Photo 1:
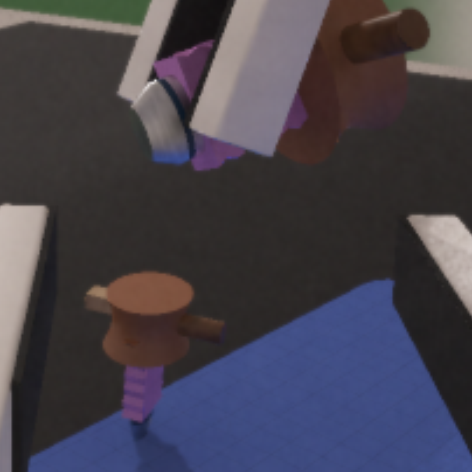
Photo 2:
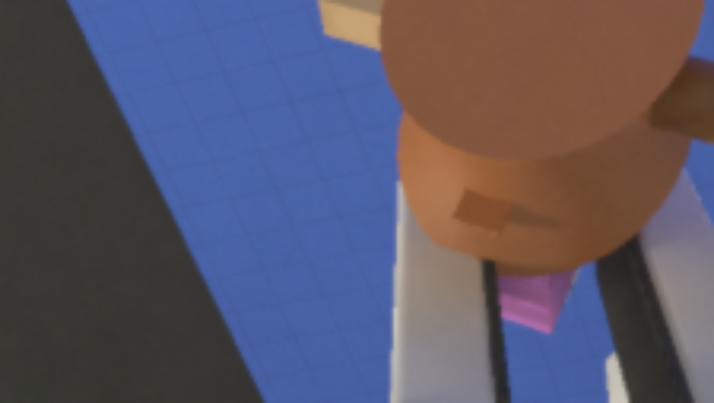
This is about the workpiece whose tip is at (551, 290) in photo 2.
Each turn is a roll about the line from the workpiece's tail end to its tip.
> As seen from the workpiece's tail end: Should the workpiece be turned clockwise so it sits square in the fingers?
No
